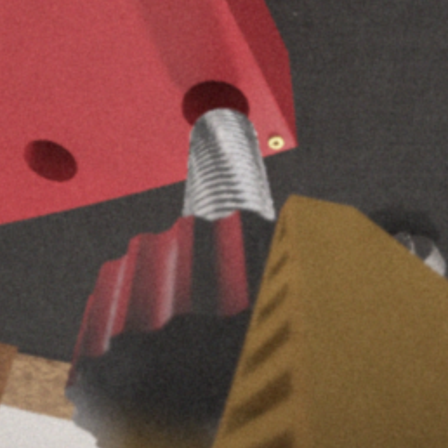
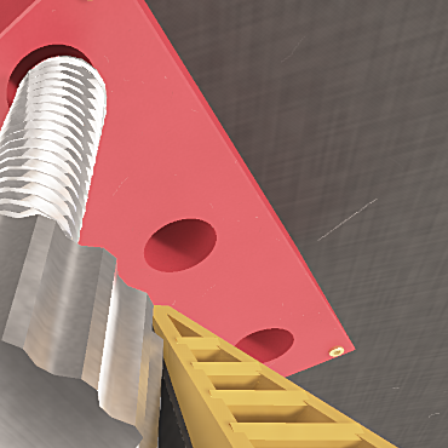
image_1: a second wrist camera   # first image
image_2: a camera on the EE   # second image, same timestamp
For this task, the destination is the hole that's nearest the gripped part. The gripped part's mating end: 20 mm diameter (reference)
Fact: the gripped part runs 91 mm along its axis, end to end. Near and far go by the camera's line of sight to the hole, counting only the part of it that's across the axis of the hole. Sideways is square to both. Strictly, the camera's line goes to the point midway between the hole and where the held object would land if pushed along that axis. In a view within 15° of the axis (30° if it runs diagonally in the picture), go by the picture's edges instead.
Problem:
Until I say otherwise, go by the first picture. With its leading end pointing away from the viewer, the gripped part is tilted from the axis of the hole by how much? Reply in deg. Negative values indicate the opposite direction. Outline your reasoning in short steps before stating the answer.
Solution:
If it were straight, the gripped part would be seen about 41° from end-on
It's seen about 26° from end-on
Its tail end leans 41 - 26 = 15° toward the viewer, so its leading end points away from the viewer
=> +15
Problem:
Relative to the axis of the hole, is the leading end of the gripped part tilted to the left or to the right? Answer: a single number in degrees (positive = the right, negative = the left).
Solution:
-3
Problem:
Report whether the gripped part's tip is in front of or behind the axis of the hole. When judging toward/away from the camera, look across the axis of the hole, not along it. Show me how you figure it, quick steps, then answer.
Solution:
The first picture: leading end at (223,138), hole at (215,108)
The second picture: leading end at (62,99), hole at (51,90)
Let g be the gap along the axis, d the offset away from the first picture's camera, and s the offset to the right in the first picture
s ≈ 3.3 mm
In the first picture it looks 8.2 mm out along the axis: 0.61 g + 0.79 d - 0.01 s = 8.2
In the second picture it looks 1.9 mm across the axis (right is positive): 0.99 d + 0.1 s = 1.9
Solving: g = 11.4 mm, d = 1.6 mm
=> behind
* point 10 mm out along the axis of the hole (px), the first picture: (212,129)
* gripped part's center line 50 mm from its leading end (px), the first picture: (230,246)
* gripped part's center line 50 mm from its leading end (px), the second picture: (16,244)
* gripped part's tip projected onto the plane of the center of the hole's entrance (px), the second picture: (56,75)
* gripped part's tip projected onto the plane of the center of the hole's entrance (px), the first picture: (225,113)
